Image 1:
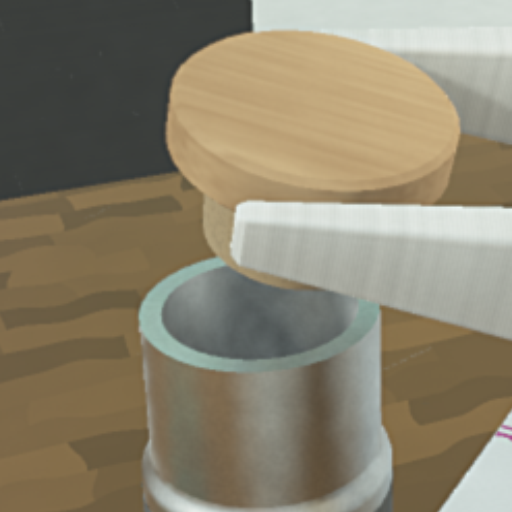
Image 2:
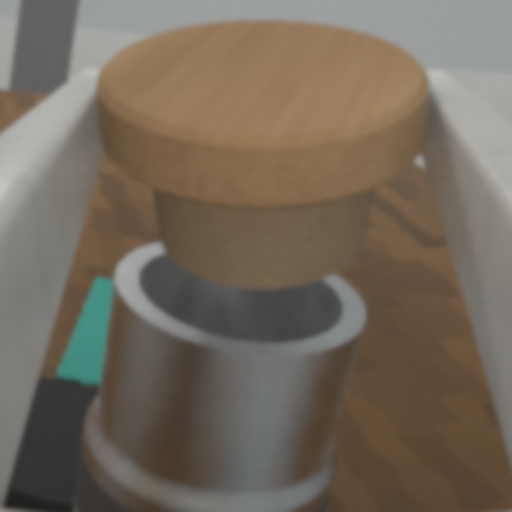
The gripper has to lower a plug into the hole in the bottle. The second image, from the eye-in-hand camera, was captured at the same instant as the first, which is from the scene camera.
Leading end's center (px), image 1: [295, 231]
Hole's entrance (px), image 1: [260, 307]
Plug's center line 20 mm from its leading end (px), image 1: [314, 121]
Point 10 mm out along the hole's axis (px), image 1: [257, 249]
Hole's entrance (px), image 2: [241, 290]
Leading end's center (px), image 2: [262, 229]
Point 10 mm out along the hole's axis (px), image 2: [253, 229]
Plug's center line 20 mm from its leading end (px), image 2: [262, 95]
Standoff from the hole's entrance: 1.25 cm
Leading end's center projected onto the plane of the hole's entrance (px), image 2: [247, 309]
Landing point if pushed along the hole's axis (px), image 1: [298, 303]
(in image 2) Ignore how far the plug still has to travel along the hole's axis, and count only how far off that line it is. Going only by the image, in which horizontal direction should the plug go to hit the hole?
Leftward
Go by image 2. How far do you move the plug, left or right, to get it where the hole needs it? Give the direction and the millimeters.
1.3 mm left
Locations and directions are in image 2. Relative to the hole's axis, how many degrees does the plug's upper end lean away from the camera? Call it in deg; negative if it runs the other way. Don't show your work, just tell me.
-10.6
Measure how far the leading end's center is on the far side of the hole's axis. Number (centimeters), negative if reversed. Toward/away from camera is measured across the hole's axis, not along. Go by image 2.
-0.57
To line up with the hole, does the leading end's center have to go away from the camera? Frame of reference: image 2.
Yes
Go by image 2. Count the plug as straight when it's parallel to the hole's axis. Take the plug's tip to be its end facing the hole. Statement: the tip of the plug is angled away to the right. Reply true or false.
true
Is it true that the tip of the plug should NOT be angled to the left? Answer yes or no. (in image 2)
no
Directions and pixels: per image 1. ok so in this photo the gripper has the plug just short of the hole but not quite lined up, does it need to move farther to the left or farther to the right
farther to the left
